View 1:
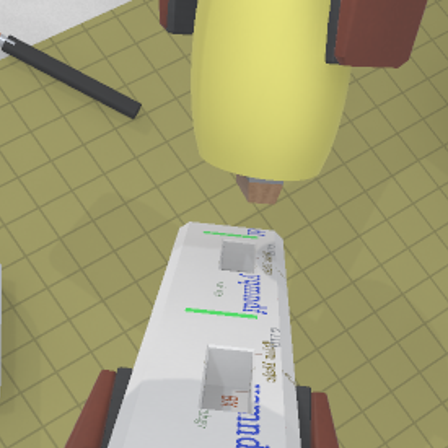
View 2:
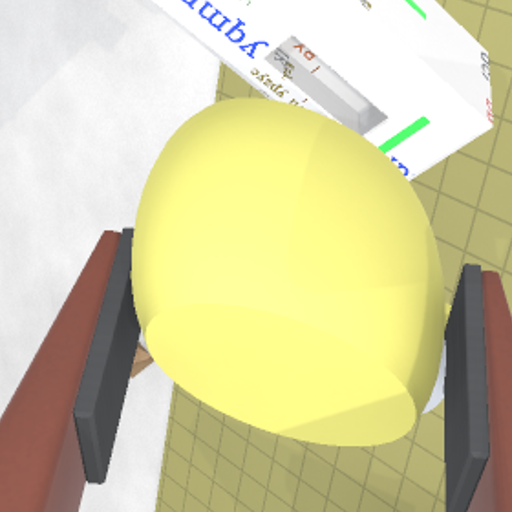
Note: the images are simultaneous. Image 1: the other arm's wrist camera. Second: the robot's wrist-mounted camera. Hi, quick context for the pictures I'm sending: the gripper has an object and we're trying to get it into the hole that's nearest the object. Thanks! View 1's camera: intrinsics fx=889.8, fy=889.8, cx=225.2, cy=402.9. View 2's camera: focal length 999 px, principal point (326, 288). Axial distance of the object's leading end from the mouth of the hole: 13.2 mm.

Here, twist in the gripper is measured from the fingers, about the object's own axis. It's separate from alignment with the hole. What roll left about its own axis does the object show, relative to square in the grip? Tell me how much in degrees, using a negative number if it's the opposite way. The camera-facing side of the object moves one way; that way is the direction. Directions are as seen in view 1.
+31
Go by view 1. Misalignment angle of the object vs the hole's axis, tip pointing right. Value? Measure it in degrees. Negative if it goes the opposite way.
0
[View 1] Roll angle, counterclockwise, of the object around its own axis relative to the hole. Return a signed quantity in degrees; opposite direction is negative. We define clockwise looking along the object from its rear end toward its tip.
+9
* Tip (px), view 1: (255, 193)
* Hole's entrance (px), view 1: (238, 255)
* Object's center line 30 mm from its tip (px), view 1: (272, 32)
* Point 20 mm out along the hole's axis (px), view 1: (249, 157)
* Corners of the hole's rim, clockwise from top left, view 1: (224, 239), (255, 242), (254, 272), (220, 269)
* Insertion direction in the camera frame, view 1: [-0.10, 0.90, 0.43]
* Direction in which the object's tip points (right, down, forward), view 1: [-0.10, 0.90, 0.43]
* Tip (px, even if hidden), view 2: (311, 148)
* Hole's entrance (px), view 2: (327, 90)
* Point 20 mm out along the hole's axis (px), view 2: (318, 173)
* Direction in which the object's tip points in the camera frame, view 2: [0.06, -0.76, 0.65]
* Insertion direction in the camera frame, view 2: [0.07, -0.76, 0.65]
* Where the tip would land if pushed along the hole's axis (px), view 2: (317, 95)
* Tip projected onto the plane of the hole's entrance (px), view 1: (247, 256)
